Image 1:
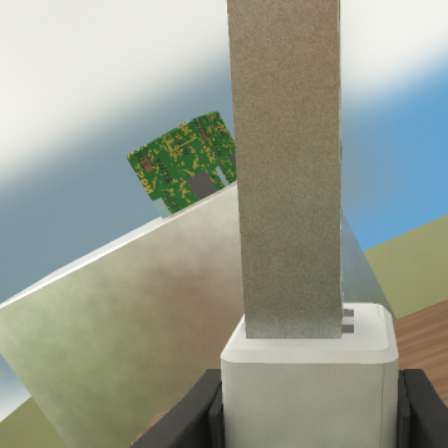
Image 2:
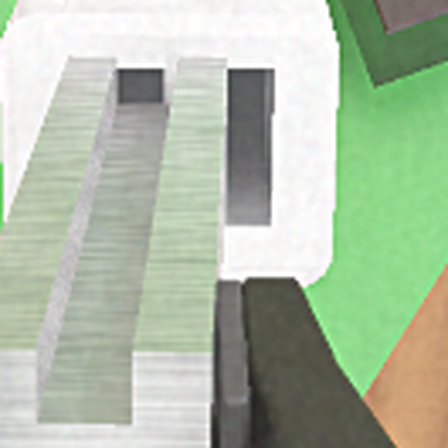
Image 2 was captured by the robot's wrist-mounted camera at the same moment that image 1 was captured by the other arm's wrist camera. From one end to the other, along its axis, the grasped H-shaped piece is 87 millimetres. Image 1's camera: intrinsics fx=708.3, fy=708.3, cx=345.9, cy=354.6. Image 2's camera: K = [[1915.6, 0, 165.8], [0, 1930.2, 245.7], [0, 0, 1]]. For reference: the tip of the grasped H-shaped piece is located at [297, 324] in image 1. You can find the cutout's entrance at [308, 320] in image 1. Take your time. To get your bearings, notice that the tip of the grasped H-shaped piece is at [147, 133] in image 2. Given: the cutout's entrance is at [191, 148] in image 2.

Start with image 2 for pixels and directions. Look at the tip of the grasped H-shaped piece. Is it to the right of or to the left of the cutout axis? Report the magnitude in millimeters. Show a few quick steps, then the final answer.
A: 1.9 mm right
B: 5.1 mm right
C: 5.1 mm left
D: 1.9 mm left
Leading end at [147, 133], cutout at [191, 148]
Gap along the axis ≈ 0.5 mm
Pushed straight in, it lands at [147, 132]
Its miss has a component of 44.3 px to the left
Scale that way ≈ 8.71 px/mm
Offset = 44.3 / 8.71 = 5.1 mm
Final answer: C
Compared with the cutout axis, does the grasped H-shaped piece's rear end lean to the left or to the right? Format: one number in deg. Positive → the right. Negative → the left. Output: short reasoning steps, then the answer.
Leading end at [147, 133]
50 mm back along its center line: [119, 287]
If it were straight, that would be at [132, 292]
The difference has a component of 14.1 px to the left
At about 11.13 px/mm, that's 14.1 / 11.13 = 1.3 mm
Its rear end leans asin(1.3 / 50) = 1° that way, so its leading end points to the right
Final answer: -1
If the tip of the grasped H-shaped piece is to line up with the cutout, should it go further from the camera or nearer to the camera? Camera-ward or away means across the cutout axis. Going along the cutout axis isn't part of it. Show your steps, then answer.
Image 2: leading end at [147, 133], cutout at [191, 148]
Image 1: leading end at [297, 324], cutout at [308, 320]
Let g be the gap along the axis, d the offset away from image 2's camera, and s the offset to the right in image 2
s ≈ -5.1 mm
In image 2 it looks -1.6 mm out along the axis: 0.29 g + 0.96 d + 0.04 s = -1.6
In image 1 it looks -0.8 mm out along the axis: 0.96 g - 0.03 d + 0.26 s = -0.8
Solving: g = 0.5 mm, d = -1.6 mm
Final answer: further
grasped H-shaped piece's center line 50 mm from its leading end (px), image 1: [288, 53]
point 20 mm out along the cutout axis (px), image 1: [306, 222]
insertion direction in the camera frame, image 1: [0.00, 0.95, 0.31]
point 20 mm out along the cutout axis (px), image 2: [190, 204]
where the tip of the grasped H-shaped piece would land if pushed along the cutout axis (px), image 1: [297, 326]
